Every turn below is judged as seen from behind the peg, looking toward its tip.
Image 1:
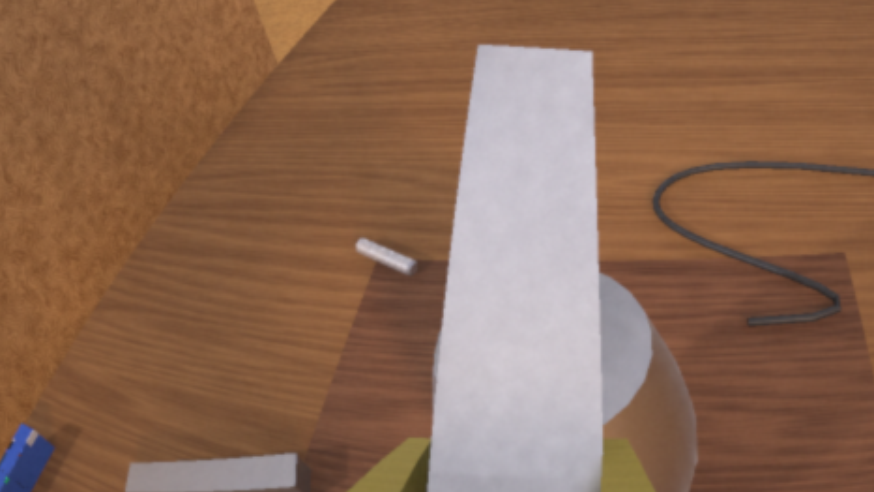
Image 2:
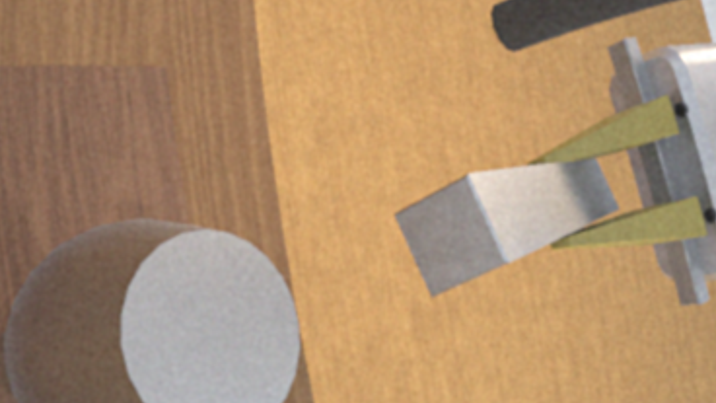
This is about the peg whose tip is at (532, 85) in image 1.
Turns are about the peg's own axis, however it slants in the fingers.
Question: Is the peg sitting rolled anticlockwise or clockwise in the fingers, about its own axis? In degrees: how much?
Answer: 9 degrees clockwise
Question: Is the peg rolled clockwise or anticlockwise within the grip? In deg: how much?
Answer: 9 degrees clockwise
